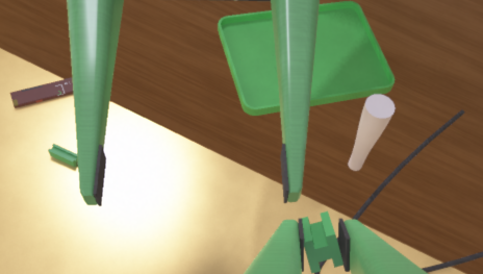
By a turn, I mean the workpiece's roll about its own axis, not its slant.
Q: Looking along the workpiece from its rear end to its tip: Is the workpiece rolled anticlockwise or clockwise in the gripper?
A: anticlockwise

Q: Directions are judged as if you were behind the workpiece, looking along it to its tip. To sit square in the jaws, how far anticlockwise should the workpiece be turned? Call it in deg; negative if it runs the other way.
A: -15

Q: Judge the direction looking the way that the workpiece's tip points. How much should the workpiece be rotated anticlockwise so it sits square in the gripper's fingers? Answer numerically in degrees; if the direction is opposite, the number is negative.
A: -15
